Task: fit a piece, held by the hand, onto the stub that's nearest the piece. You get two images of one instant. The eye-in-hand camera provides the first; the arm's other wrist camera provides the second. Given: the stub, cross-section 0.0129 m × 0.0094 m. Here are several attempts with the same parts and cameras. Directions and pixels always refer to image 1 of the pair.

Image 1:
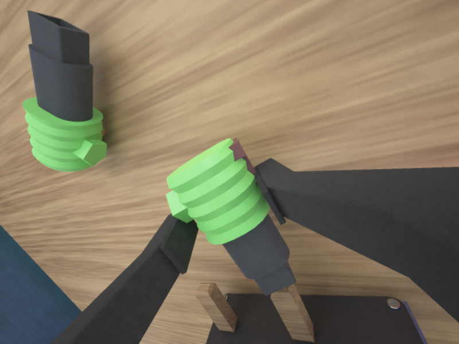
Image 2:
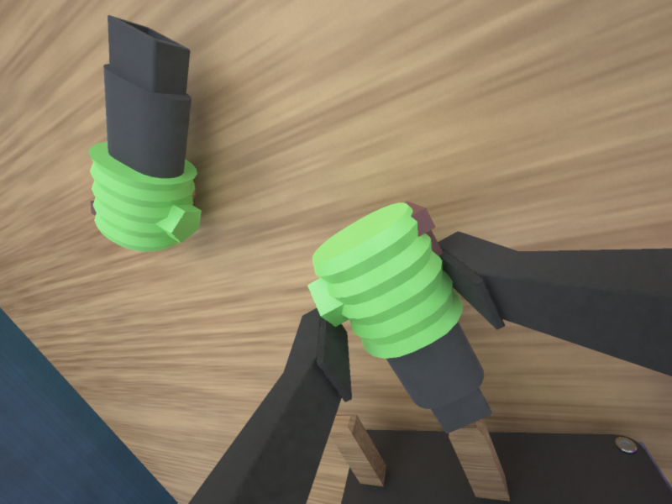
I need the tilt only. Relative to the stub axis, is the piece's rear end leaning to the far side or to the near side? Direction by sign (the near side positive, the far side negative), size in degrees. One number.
-3
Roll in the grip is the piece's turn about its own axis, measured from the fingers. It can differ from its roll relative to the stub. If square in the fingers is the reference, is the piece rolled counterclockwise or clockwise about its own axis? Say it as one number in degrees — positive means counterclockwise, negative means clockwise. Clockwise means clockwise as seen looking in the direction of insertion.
0
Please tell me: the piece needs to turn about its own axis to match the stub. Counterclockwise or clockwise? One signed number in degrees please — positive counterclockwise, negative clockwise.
-20

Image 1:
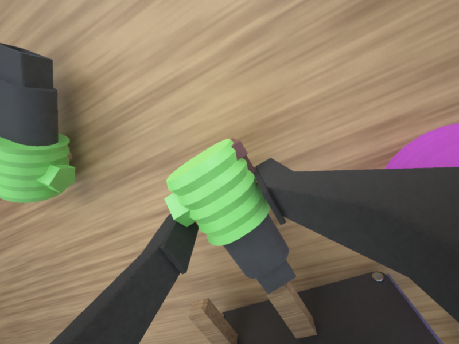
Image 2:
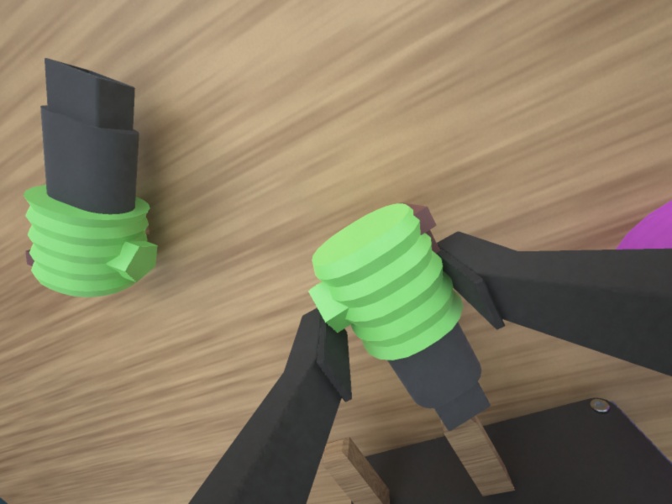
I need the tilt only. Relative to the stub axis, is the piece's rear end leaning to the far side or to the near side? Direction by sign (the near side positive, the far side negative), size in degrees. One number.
2
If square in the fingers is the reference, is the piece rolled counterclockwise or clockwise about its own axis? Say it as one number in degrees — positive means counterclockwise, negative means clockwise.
8
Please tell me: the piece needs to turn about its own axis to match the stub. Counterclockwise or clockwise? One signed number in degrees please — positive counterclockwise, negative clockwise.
-17
